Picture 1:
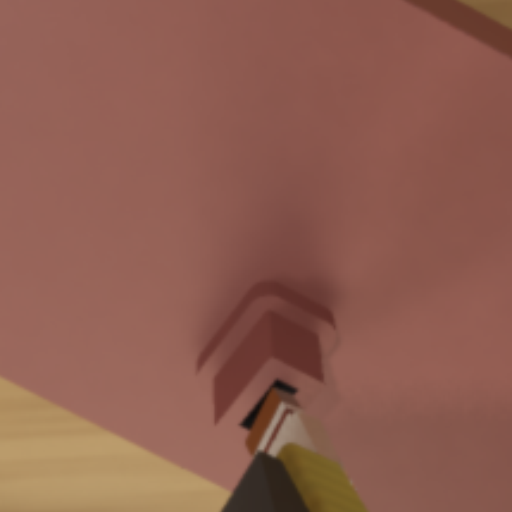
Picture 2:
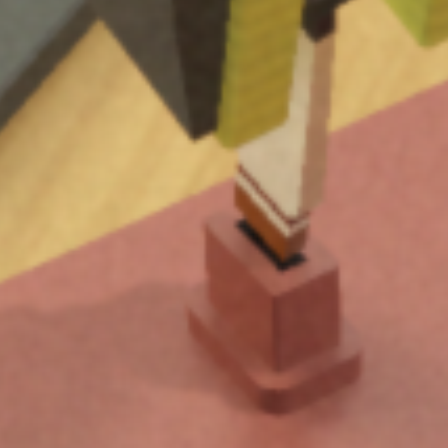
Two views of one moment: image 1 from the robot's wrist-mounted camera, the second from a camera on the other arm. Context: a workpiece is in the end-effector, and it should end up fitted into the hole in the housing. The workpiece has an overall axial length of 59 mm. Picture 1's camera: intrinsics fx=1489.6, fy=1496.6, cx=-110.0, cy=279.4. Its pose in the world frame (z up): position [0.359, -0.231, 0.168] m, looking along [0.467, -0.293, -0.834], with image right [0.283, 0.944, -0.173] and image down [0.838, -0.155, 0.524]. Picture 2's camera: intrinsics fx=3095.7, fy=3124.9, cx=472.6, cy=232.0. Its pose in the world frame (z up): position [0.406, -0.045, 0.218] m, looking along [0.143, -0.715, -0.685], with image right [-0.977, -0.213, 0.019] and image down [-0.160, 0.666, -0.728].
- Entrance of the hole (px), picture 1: [268, 407]
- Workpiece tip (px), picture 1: [268, 417]
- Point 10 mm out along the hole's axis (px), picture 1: [272, 462]
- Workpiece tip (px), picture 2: [269, 226]
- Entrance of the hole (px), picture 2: [271, 241]
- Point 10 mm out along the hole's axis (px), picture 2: [268, 159]
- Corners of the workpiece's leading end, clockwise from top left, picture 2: [233, 204], [255, 191], [305, 248], [283, 262]
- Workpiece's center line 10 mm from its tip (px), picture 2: [277, 166]
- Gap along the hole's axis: 1.7 mm
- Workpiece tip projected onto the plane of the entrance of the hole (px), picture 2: [269, 240]
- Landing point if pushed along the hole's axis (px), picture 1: [267, 409]
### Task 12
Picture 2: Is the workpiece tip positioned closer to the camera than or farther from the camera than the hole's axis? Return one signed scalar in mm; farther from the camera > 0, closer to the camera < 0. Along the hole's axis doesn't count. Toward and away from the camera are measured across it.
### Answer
0.2
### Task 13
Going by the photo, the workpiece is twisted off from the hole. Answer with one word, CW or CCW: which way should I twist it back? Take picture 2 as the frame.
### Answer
CW
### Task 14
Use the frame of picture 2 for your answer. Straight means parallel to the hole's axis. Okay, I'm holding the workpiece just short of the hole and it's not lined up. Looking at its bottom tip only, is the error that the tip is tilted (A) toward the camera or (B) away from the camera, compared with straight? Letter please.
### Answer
B
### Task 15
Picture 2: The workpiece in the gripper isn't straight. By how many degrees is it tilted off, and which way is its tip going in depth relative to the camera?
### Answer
15.1°, tip away from the camera
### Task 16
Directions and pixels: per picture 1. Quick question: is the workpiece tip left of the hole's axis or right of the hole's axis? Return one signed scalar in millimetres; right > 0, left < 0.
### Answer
-0.1
